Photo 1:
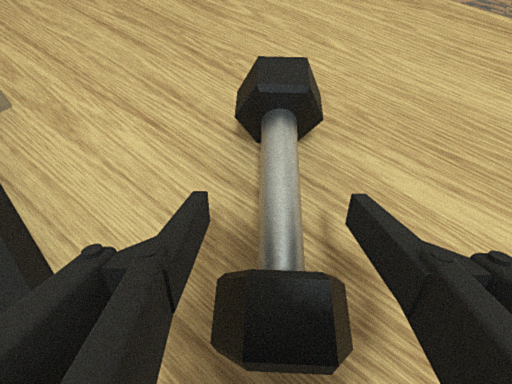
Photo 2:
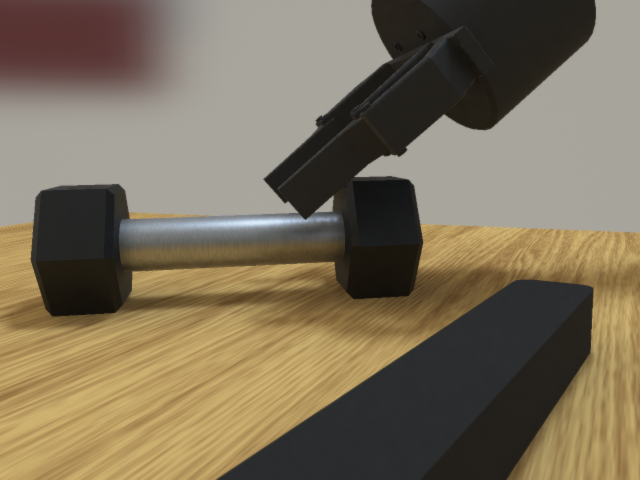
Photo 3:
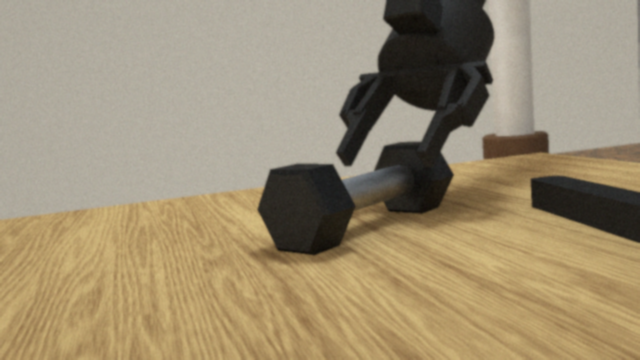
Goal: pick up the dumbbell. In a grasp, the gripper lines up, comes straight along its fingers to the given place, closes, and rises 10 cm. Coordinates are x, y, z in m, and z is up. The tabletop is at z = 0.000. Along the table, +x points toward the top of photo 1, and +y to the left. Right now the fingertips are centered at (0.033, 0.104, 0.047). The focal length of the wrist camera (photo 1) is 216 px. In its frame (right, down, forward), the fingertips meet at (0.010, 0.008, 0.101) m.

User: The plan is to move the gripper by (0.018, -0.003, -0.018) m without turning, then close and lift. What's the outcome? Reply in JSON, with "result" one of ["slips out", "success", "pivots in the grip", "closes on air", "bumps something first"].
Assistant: {"result": "success"}
